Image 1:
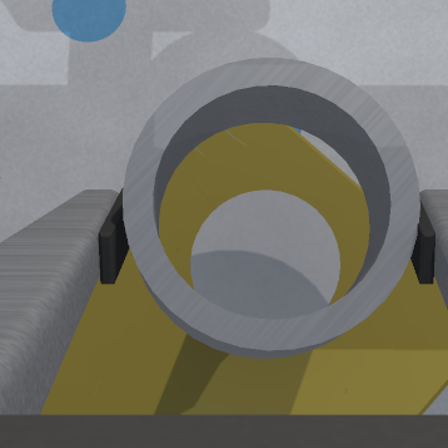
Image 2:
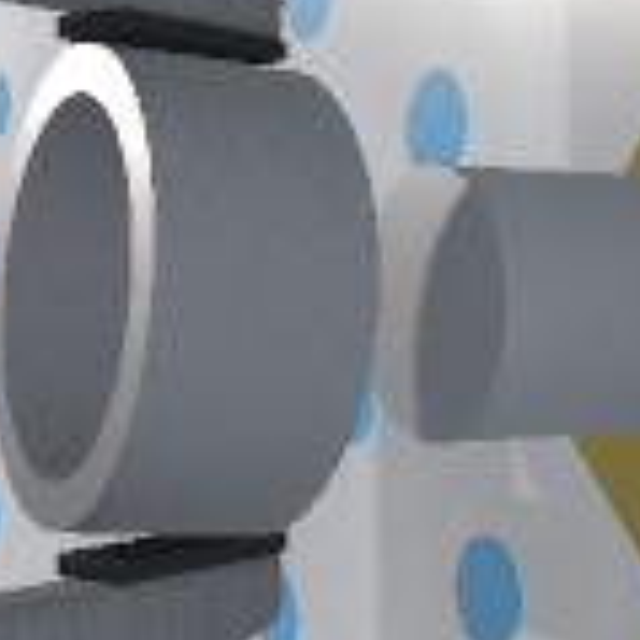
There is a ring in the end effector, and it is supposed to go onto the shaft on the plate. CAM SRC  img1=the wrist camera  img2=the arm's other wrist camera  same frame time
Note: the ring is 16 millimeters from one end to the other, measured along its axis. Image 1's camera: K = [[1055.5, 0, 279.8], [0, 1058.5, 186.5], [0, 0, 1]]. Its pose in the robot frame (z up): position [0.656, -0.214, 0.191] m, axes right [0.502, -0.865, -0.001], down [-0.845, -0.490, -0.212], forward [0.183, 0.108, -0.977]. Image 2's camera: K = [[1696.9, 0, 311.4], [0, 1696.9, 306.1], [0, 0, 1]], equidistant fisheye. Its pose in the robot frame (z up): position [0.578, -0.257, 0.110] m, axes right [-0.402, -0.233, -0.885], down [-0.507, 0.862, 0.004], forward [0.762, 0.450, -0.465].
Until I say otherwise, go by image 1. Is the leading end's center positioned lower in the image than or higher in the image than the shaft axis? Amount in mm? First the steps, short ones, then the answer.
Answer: Leading end at [264, 224], shaft at [265, 263]
Gap along the axis ≈ 12.1 mm
Pushed straight on, it lands at [266, 239]
Its miss has a component of 23.5 px toward the top of the picture
Scale that way ≈ 7.0 px/mm
Offset = 23.5 / 7.0 = 3.4 mm
So: higher, 3.4 mm
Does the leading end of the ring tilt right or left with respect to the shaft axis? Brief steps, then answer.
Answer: Leading end at [264, 224]
10 mm back along its center line: [269, 209]
If it were straight, that would be at [263, 210]
The difference has a component of 5.9 px right
At about 8.21 px/mm, that's 5.9 / 8.21 = 0.7 mm
Its rear end leans asin(0.7 / 10) = 4° that way, so its leading end points left
So: left
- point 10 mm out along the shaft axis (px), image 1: [264, 252]
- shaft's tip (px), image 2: [427, 304]
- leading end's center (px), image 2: [265, 302]
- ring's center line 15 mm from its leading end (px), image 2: [75, 287]
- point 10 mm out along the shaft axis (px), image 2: [311, 304]
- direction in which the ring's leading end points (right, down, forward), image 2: [0.89, 0.07, 0.46]
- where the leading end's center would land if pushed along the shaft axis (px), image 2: [405, 302]
